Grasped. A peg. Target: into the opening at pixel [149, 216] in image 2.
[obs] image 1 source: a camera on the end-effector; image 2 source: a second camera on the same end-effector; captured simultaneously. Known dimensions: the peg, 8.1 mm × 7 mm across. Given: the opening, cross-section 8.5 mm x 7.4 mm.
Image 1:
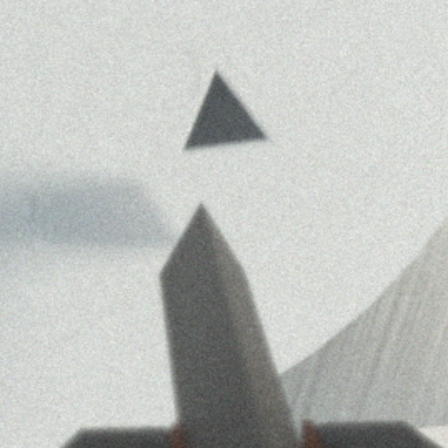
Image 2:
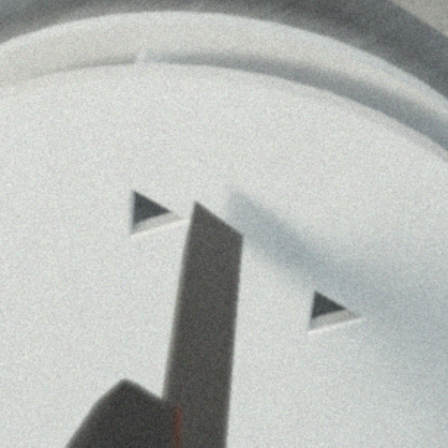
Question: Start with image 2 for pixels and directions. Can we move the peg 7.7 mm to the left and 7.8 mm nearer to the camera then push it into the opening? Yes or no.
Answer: No. That move goes the wrong way. Tilt the peg's tail end 5.2° further from the camera, pivoting on its tip. Turn it 6.7° anticlockwise, as seen from its tail end. Move the peg 7.7 mm to the left and 7.8 mm further from the camera. Then push it straight in.
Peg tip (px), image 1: (201, 249)
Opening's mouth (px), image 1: (222, 121)
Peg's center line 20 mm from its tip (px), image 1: (218, 321)
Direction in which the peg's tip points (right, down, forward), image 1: [-0.04, -0.38, 0.93]
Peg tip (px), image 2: (207, 228)
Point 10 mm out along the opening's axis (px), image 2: (138, 270)
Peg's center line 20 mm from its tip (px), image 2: (193, 341)
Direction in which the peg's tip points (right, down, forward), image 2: [0.06, -0.50, 0.86]
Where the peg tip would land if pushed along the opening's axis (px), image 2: (213, 183)
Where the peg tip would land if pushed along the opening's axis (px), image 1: (199, 231)
